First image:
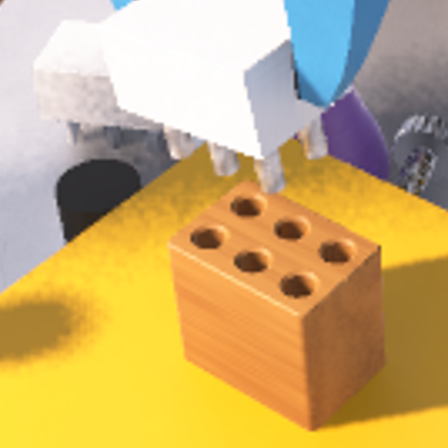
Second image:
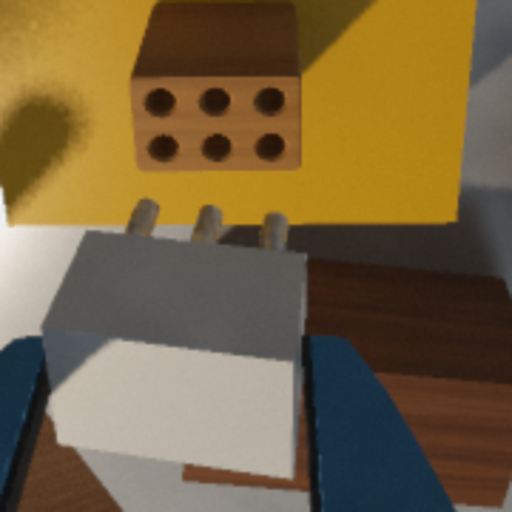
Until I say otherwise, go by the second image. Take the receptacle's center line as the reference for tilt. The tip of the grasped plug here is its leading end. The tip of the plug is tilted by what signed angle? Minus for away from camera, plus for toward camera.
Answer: +2°
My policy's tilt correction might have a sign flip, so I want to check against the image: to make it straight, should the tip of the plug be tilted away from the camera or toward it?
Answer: The tip should be tilted away from the camera.
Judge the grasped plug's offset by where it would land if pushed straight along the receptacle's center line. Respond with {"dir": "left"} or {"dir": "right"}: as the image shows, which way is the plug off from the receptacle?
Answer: {"dir": "right"}
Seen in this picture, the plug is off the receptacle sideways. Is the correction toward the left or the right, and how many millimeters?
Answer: Toward the left, 1.2 mm
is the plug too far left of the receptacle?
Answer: no
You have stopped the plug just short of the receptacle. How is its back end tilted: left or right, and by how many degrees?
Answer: Left, 8°
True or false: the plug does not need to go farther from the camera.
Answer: True
